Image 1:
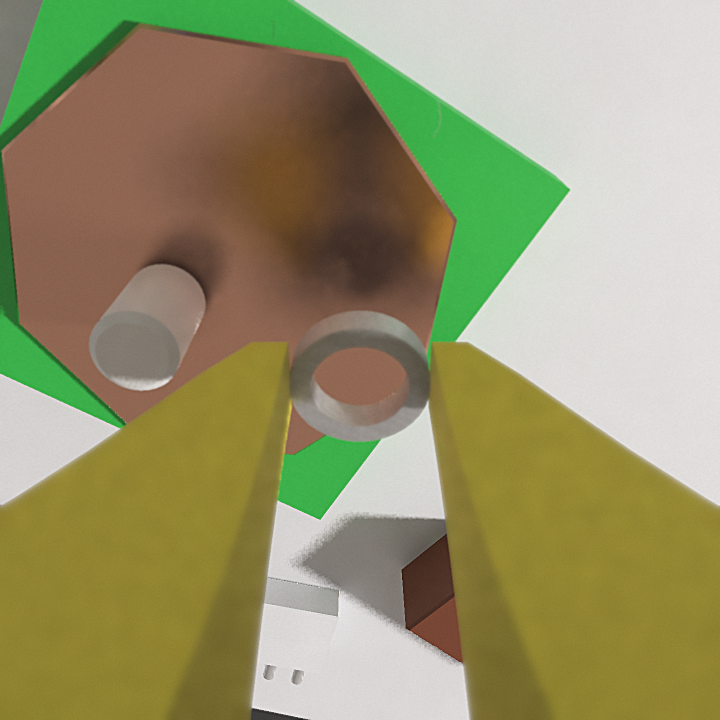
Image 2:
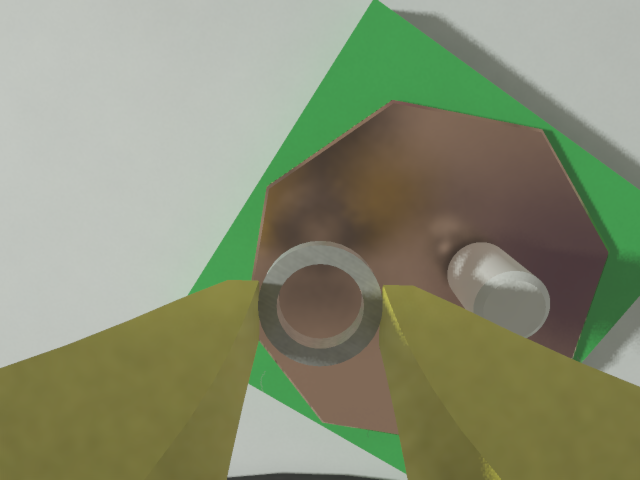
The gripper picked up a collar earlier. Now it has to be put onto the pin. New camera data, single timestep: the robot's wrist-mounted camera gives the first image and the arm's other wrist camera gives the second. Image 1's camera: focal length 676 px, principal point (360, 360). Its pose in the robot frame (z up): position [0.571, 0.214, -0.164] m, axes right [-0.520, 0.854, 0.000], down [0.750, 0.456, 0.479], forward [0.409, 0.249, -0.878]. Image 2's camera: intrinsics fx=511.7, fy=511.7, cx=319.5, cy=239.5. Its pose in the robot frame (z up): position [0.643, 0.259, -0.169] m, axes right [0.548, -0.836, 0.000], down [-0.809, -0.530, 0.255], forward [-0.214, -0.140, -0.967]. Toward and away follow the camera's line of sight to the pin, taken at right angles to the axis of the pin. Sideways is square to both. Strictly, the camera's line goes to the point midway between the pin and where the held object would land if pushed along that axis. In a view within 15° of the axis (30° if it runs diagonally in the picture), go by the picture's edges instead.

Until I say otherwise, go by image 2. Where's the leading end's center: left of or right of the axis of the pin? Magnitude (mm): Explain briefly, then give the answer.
Leading end at (320, 298), pin at (514, 310)
Gap along the axis ≈ 1.2 mm
Pushed straight on, it lands at (320, 296)
Its miss has a component of 168.1 px left
Scale that way ≈ 5.57 px/mm
Offset = 168.1 / 5.57 = 30.2 mm
So: left, 30.2 mm

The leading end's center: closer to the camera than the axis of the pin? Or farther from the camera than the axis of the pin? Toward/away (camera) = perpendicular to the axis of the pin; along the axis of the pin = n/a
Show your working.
Image 2: leading end at (320, 298), pin at (514, 310)
Image 1: leading end at (359, 368), pin at (132, 356)
Let g be the gap along the axis, d the offset away from image 2's camera, and s the offset to the right in image 2
s ≈ -30.2 mm
In image 2 it looks -22.3 mm out along the axis: 0.5 g + 0.82 d + 0.26 s = -22.3
In image 1 it looks -15.4 mm out along the axis: 0.55 g - 0.36 d + 0.75 s = -15.4
Solving: g = 1.2 mm, d = -18.3 mm
So: closer

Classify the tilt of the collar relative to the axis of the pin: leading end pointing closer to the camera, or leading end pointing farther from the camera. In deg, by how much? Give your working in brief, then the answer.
If it were straight, the collar would be seen about 21° from end-on
It's seen about 15° from end-on
Its tail end leans 21 - 15 = 6° closer to the camera, so its leading end points farther from the camera
So: farther, 6 deg

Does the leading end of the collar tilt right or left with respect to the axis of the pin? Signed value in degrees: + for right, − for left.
-3
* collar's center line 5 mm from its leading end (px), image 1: (360, 387)
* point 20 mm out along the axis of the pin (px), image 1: (86, 429)
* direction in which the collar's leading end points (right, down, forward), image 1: [0.00, -0.57, 0.82]
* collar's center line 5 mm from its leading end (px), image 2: (320, 306)
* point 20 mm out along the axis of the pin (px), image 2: (565, 364)
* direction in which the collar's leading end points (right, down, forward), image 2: [0.00, -0.15, 0.99]
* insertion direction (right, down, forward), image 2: [0.00, -0.26, 0.97]
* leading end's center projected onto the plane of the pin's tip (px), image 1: (359, 364)
